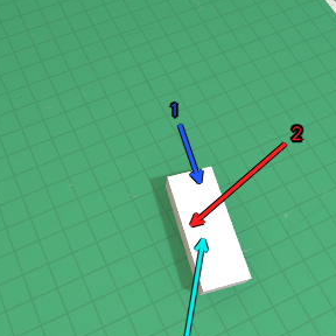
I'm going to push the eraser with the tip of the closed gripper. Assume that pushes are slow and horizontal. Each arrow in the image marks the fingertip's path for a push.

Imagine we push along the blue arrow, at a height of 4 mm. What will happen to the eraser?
It slides along with almost no turn.
